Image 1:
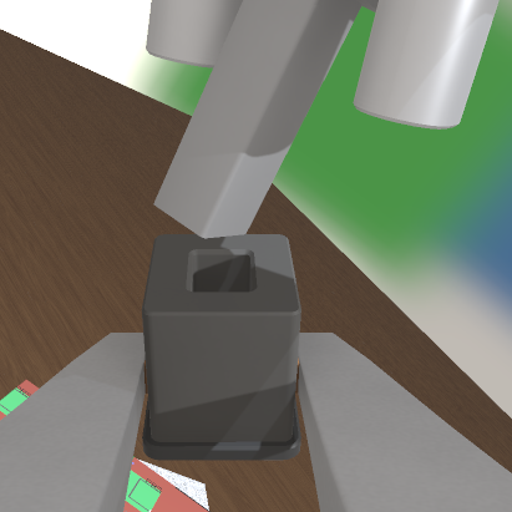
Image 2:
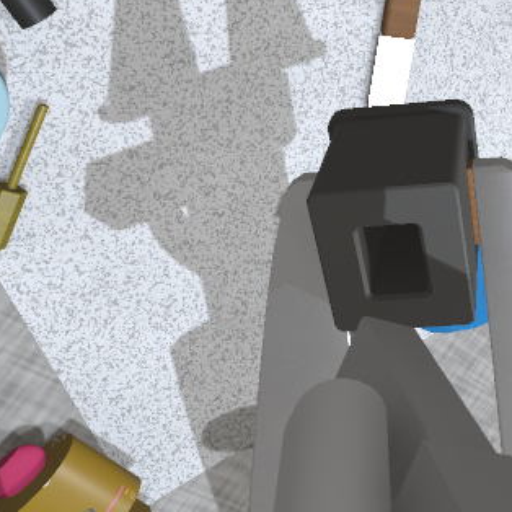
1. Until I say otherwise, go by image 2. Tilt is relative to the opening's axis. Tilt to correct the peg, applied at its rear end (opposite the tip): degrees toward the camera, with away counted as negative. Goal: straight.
-14.6°
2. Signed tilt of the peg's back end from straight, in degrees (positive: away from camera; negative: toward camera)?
-14.6°
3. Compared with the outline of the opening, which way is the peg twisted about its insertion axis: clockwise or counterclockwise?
It's twisted clockwise.
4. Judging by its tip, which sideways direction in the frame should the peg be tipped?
Right
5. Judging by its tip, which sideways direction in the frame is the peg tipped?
Left
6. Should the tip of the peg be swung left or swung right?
It should be swung right.
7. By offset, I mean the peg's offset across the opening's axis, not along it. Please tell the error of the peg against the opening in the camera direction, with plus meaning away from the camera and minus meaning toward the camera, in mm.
+9.0 mm
